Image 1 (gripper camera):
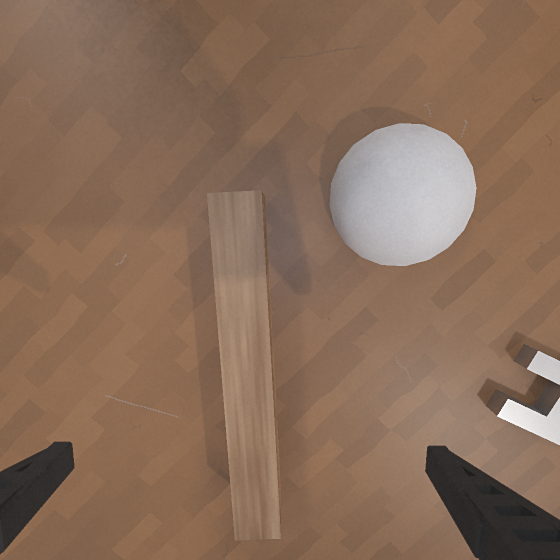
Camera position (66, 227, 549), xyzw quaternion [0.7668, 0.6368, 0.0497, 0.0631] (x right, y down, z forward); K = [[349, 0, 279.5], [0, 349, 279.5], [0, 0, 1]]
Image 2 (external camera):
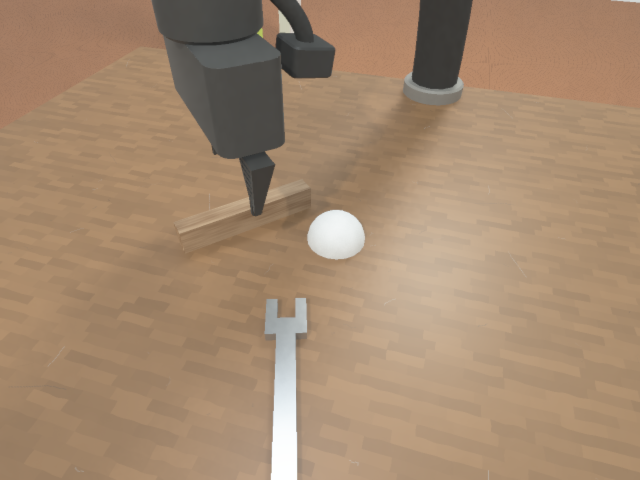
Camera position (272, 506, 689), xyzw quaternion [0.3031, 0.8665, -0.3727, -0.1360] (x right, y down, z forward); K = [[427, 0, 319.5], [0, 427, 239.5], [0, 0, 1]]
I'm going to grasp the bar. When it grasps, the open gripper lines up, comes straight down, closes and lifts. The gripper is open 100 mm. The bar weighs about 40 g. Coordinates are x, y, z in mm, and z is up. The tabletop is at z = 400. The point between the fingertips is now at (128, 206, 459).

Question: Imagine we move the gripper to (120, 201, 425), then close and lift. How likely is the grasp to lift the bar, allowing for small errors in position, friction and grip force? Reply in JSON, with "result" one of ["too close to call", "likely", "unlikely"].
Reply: {"result": "too close to call"}

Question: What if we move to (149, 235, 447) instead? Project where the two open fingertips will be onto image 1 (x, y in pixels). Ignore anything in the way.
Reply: (196, 472) and (505, 475)

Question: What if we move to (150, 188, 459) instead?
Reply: (35, 529) and (372, 533)

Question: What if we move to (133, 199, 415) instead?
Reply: (122, 397) and (365, 400)

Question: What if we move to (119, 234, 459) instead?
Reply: (159, 408) and (519, 411)

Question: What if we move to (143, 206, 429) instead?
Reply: (131, 437) and (397, 440)
